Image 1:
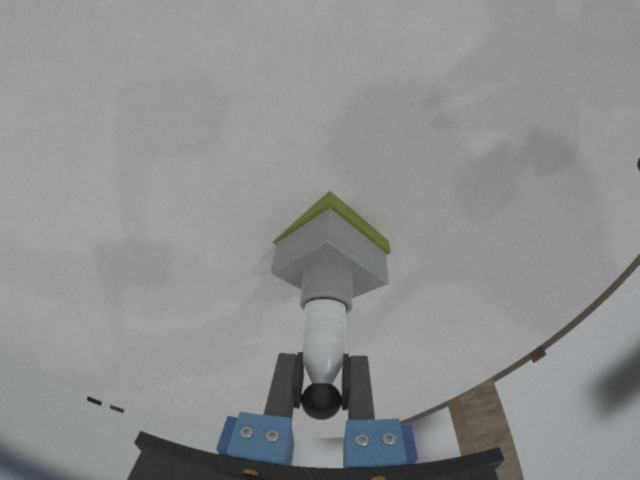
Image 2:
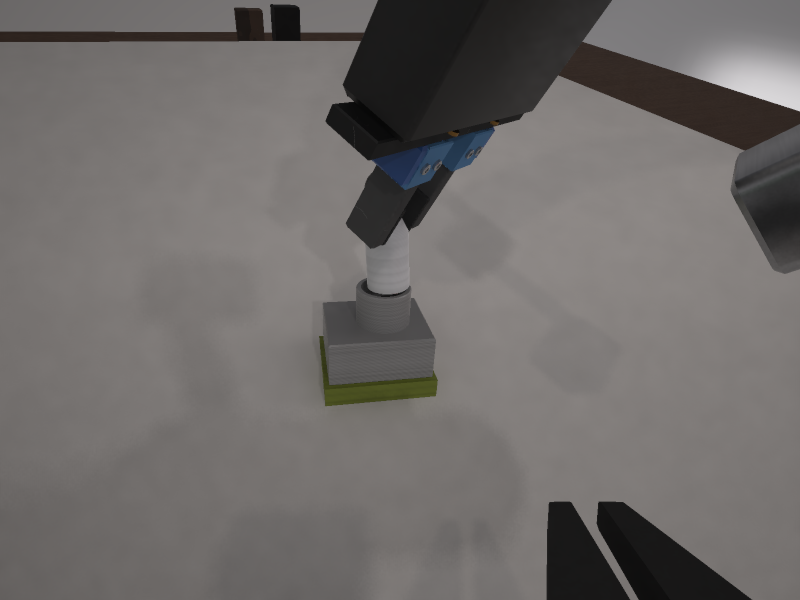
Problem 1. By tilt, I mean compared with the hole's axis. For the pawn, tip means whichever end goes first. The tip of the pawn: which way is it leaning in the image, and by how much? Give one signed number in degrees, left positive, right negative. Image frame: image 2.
-4.2°
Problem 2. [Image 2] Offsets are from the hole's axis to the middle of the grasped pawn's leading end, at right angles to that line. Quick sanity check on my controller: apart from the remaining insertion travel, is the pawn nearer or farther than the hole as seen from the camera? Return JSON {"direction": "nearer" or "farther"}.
{"direction": "nearer"}
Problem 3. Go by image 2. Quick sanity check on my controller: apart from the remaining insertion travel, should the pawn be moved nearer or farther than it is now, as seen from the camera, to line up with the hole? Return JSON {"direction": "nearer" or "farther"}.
{"direction": "farther"}
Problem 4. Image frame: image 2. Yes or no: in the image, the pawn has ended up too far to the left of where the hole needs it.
No
